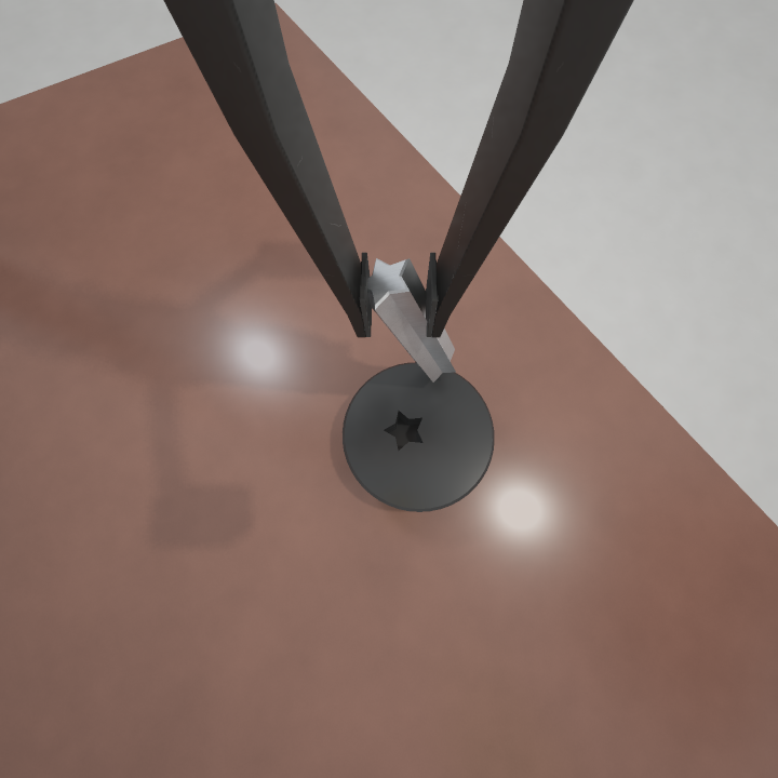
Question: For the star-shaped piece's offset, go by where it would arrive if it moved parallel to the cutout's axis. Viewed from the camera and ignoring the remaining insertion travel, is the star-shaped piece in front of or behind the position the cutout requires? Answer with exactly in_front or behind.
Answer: behind

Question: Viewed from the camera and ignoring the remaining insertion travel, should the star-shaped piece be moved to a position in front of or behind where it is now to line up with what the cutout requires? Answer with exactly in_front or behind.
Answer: in_front

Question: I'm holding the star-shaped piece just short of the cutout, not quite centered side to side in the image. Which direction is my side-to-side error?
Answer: Rightward.

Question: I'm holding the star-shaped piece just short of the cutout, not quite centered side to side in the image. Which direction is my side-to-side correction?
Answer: Leftward.

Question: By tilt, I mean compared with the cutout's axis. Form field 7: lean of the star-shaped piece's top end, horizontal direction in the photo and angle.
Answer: Left, 21°

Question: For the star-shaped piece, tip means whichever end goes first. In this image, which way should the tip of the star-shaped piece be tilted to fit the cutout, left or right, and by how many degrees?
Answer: Left, 21 degrees

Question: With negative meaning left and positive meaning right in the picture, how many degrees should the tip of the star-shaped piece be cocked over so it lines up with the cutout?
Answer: -21°
